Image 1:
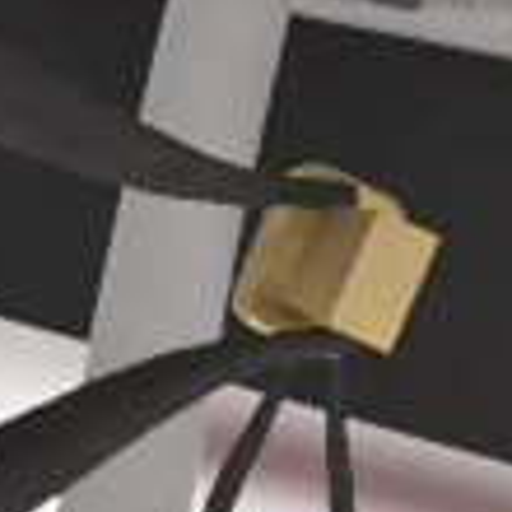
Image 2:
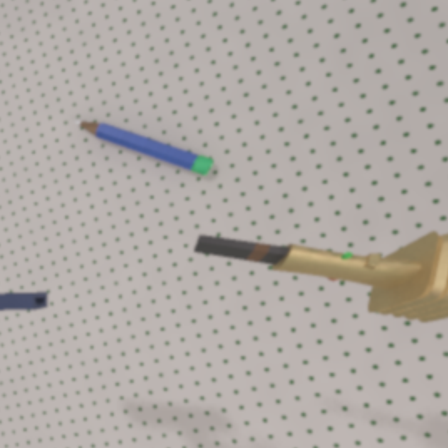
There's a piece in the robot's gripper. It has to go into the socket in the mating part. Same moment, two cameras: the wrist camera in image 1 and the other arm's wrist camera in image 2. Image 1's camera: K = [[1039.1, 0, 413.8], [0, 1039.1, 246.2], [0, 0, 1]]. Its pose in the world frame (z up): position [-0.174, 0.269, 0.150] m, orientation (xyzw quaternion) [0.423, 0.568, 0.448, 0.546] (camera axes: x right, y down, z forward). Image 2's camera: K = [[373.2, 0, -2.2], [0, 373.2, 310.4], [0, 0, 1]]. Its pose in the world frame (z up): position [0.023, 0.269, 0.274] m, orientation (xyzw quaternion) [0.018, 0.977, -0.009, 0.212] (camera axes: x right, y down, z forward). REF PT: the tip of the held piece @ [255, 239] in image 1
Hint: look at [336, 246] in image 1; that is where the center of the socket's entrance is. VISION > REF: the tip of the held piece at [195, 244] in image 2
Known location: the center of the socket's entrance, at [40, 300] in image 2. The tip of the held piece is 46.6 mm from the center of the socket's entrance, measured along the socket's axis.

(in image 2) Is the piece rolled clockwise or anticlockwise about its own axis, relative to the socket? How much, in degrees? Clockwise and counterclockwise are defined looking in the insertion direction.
15° clockwise
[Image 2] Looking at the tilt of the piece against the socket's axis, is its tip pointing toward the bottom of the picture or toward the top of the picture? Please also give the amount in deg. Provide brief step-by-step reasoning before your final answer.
Tip at [195, 244]
50 mm back along its center line: [433, 280]
If it were straight, that would be at [439, 228]
The difference has a component of 52.6 px toward the bottom of the picture
At about 4.36 px/mm, that's 52.6 / 4.36 = 12.1 mm
Its back end leans asin(12.1 / 50) = 14° that way, so its tip points toward the top of the picture
So: 14° up
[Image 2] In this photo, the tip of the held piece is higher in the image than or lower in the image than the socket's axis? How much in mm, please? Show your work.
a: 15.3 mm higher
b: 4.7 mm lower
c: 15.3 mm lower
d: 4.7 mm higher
Tip at [195, 244], socket at [40, 300]
Gap along the axis ≈ 46.6 mm
Pushed straight in, it lands at [38, 255]
Its miss has a component of 45.6 px toward the top of the picture
Scale that way ≈ 2.99 px/mm
Offset = 45.6 / 2.99 = 15.3 mm
So: a
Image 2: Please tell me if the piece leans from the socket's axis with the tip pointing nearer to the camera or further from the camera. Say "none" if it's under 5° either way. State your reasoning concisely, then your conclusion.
If it were straight, the piece would be seen about 95° from end-on
It's seen about 92° from end-on
Its back end leans 95 - 92 = 3° nearer to the camera, so its tip points further from the camera
So: none
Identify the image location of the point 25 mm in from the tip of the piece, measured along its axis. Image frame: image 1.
[281, 248]
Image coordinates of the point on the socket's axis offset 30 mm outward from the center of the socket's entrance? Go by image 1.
[338, 245]
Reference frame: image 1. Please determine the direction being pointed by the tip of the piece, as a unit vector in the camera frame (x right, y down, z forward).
[-0.32, -0.06, 0.95]
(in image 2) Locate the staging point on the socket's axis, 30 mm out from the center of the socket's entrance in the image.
[134, 298]
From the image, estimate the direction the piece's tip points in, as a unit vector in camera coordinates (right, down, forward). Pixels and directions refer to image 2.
[-0.89, -0.24, 0.39]
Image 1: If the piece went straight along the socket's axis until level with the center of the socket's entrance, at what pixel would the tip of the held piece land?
[269, 242]
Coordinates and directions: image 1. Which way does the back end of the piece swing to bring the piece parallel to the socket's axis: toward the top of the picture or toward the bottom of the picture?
up
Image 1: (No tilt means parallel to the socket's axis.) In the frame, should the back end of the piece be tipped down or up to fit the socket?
up
